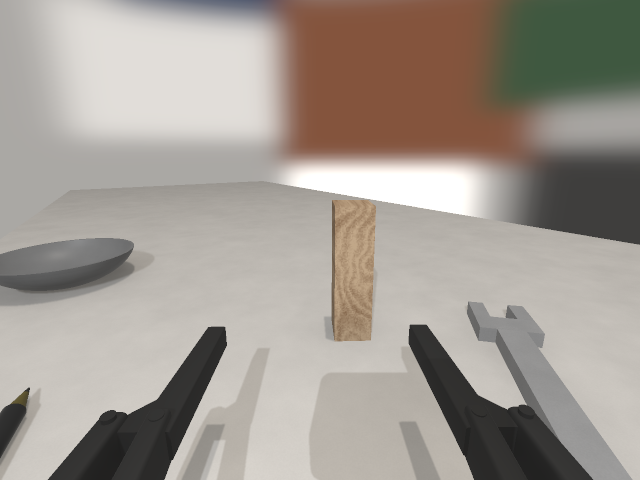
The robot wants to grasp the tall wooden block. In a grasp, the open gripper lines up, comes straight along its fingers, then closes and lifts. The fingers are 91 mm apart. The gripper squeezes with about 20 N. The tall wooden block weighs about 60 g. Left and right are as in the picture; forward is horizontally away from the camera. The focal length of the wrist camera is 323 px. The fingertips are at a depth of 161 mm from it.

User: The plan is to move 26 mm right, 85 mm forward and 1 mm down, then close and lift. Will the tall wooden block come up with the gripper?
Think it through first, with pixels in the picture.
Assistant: Open fingertips: [292, 276] and [412, 275]
Their height above the table: 51 mm
Way in: clear.
The fingers overlap it by 7 mm from their tips.
Width at the pads: 27 mm
Once gripped, the pads press on it head-on.
Weight: about 60 g
Center of mass: [351, 269]
The pads can hold that.
Answer: Yes
